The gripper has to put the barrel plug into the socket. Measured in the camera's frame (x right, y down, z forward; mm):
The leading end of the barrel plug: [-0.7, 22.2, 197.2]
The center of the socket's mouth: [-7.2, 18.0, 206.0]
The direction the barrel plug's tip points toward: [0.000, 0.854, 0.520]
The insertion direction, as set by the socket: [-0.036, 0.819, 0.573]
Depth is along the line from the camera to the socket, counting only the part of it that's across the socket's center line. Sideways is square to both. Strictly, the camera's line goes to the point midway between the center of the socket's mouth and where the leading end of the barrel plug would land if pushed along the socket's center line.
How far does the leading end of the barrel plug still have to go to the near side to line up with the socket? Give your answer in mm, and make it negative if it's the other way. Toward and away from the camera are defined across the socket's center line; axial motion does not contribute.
-9.7
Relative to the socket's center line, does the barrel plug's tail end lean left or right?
left
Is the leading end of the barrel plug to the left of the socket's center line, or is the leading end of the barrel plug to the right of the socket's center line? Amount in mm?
6.4 mm right
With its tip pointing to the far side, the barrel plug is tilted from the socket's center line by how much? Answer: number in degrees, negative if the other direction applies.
-4
